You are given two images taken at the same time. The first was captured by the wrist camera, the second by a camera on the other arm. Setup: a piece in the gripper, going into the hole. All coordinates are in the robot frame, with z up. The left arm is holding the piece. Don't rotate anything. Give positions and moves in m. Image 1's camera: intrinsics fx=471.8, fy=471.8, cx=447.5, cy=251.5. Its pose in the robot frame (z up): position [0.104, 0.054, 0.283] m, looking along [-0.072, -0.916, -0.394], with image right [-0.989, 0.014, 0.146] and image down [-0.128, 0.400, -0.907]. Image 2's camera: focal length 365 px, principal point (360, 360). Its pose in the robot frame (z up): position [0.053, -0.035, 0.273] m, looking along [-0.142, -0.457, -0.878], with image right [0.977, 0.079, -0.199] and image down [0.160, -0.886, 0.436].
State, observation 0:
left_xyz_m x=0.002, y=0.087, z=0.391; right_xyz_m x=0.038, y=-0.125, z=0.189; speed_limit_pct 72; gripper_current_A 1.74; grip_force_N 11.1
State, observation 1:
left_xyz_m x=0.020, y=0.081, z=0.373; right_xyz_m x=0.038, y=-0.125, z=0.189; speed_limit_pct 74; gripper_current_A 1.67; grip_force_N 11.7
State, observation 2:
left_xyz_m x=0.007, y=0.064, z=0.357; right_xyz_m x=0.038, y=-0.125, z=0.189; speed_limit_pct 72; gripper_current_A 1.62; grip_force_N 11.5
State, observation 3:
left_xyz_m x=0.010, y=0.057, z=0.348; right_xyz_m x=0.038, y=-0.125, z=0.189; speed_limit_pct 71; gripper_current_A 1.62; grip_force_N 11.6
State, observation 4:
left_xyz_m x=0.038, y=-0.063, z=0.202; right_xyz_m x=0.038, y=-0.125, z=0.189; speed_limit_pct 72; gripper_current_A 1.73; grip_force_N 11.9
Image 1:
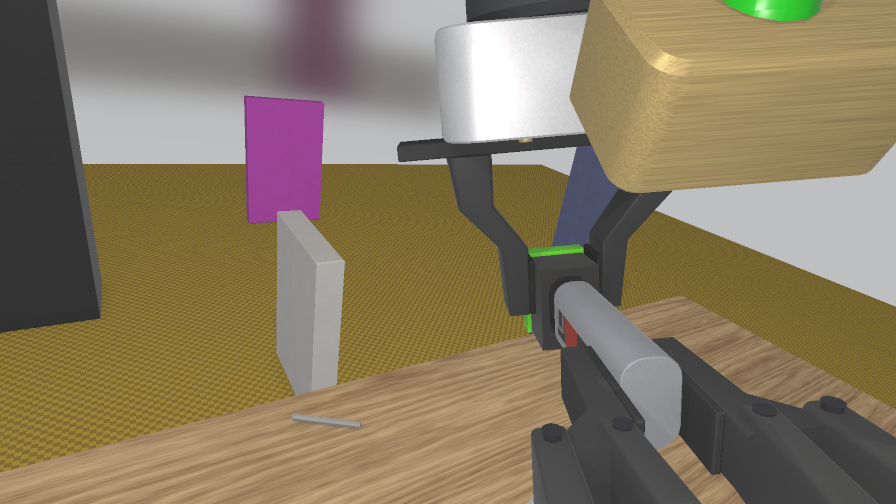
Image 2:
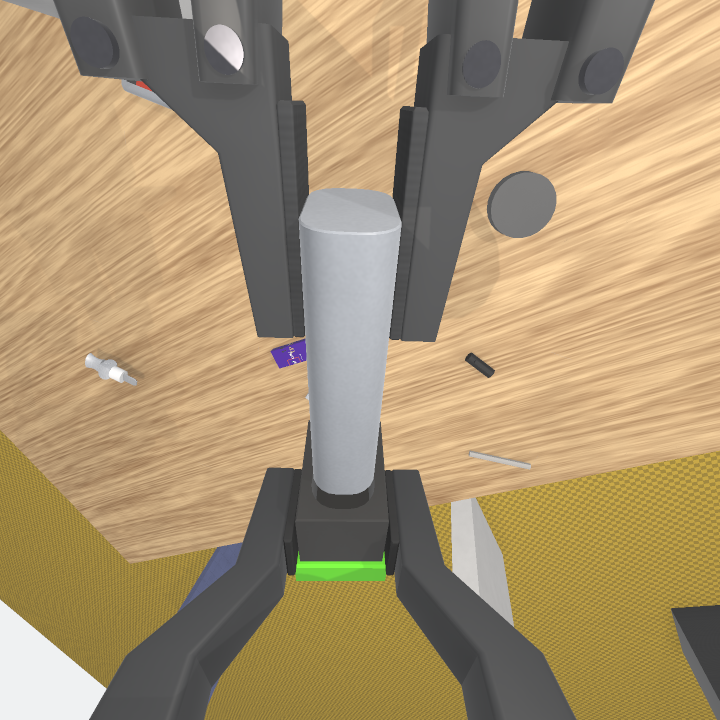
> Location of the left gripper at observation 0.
x=0.002, y=0.087, z=0.391
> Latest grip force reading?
11.9 N
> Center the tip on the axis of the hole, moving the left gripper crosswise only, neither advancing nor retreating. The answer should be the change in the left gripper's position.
x=0.000, y=0.000, z=0.000
